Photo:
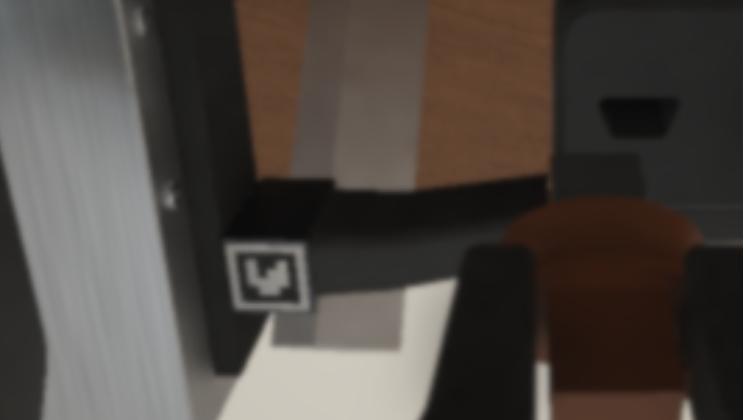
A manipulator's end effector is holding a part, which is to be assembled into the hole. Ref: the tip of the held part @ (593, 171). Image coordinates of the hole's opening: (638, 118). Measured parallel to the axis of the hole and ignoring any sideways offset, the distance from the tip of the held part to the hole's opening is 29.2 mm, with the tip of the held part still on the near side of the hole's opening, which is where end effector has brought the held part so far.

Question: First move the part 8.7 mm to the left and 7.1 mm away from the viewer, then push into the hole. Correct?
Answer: Not yet. That move goes the wrong way. Swing the part's rear end 8° toward the viewer, pivoting on its tip. Shift the part 8.7 mm to the right and 7.1 mm away from the viewer. Then slide it straight in.
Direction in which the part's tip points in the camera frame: [-0.02, -0.54, 0.84]
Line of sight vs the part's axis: 37°
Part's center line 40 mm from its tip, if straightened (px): (613, 340)
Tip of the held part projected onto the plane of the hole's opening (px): (584, 90)
